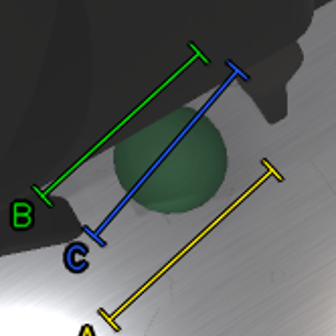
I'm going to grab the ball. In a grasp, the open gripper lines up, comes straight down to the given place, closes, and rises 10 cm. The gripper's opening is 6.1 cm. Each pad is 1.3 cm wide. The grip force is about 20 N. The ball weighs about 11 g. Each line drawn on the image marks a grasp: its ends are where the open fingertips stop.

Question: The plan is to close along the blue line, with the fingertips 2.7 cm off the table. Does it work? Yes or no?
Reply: No
